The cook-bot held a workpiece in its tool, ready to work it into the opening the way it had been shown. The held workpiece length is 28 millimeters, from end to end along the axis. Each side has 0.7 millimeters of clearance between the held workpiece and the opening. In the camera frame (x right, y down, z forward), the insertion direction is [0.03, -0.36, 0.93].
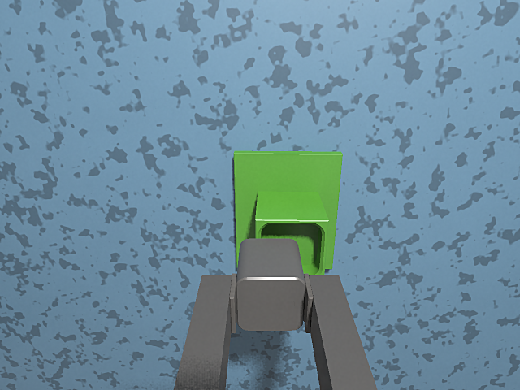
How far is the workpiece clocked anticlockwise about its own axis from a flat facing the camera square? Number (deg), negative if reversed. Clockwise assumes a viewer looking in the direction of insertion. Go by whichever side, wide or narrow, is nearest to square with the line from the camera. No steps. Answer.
-3
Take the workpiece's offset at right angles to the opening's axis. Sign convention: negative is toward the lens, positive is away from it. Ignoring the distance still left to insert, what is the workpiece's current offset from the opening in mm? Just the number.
3
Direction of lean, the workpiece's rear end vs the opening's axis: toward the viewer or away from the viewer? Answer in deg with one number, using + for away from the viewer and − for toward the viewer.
3
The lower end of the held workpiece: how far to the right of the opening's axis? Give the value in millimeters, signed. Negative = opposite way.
-10
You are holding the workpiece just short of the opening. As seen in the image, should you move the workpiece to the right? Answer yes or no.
Yes
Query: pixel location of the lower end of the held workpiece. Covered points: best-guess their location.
(268, 262)
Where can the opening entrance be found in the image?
(290, 252)
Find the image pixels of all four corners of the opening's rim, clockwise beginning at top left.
(260, 224), (323, 225), (319, 278), (260, 277)
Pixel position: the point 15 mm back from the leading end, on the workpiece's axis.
(269, 283)
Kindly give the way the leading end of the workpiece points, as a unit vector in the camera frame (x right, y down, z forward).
[0.00, -0.41, 0.91]
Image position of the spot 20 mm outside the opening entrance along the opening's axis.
(293, 277)
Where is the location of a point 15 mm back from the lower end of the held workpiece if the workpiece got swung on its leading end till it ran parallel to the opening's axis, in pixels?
(268, 281)
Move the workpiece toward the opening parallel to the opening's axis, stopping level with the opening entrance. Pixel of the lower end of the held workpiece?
(268, 259)
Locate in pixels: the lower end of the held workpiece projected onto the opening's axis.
(291, 255)
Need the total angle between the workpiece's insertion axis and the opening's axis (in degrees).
4
